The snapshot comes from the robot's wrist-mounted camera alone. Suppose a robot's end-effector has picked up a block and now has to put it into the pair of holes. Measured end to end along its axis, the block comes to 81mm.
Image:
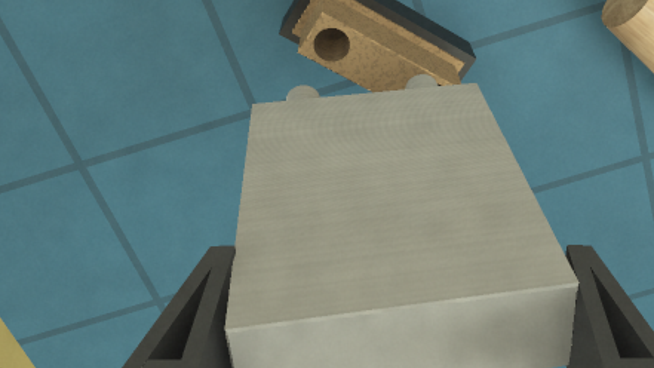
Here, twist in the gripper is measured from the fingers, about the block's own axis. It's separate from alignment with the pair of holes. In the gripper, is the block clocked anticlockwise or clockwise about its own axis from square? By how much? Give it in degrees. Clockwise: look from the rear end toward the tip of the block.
2° anticlockwise

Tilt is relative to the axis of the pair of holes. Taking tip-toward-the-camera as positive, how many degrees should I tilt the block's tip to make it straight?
-3 degrees
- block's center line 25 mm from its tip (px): (372, 146)
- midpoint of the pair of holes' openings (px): (382, 72)

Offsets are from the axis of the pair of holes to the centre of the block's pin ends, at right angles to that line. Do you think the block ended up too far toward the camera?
No
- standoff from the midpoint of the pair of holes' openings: 4.0 mm
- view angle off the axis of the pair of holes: 24°

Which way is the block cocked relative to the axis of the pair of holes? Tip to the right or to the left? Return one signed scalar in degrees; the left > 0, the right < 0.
+4
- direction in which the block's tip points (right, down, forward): [-0.14, -0.41, 0.90]
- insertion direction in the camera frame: [-0.08, -0.37, 0.92]
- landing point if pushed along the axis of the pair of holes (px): (362, 86)
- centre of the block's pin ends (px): (362, 93)

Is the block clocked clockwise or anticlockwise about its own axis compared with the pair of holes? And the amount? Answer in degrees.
34° anticlockwise

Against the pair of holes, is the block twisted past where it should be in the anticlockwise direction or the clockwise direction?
anticlockwise
